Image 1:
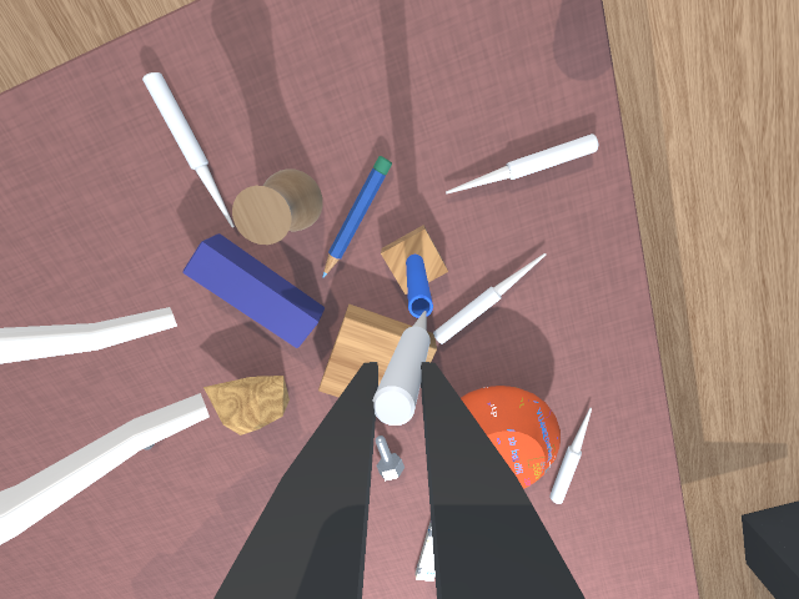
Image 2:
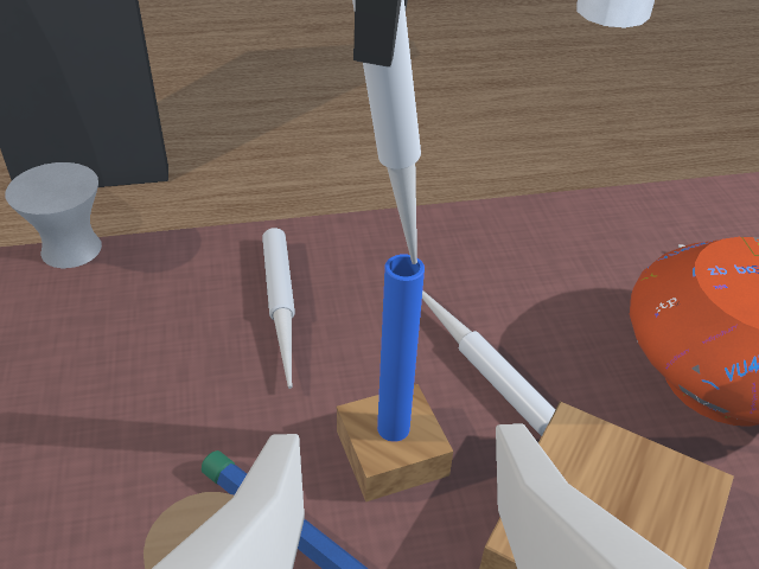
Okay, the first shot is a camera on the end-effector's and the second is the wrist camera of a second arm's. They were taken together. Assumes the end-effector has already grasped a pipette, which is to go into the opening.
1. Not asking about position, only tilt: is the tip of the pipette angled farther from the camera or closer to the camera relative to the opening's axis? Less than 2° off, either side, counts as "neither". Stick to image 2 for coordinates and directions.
farther

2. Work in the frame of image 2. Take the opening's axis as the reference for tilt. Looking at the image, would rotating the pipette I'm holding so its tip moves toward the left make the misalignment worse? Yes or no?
No

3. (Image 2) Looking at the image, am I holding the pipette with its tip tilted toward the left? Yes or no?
No

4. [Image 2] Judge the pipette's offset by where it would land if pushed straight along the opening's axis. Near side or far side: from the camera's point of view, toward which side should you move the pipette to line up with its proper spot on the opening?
Near side

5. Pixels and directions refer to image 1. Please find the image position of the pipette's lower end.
[425, 312]

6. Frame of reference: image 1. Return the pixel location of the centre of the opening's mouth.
[420, 307]

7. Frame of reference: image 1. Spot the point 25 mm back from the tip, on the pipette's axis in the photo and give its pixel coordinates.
[420, 326]

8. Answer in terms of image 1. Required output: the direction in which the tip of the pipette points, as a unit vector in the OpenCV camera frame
[0.15, -0.22, 0.96]

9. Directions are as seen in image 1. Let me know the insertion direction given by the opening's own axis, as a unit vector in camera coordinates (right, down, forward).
[0.00, -0.35, 0.94]

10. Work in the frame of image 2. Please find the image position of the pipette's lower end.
[414, 262]

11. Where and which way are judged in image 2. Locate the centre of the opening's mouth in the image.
[404, 266]

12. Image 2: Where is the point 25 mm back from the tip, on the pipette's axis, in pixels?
[406, 206]

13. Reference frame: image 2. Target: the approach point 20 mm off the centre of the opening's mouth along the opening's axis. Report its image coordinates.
[408, 216]

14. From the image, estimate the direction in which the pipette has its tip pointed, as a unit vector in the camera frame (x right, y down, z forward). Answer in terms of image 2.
[0.13, 0.64, 0.76]

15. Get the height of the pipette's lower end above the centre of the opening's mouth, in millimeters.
0

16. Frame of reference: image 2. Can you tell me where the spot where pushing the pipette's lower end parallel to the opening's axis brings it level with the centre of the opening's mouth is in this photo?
[414, 262]

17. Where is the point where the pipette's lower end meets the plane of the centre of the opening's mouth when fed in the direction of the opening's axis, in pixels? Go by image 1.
[424, 312]
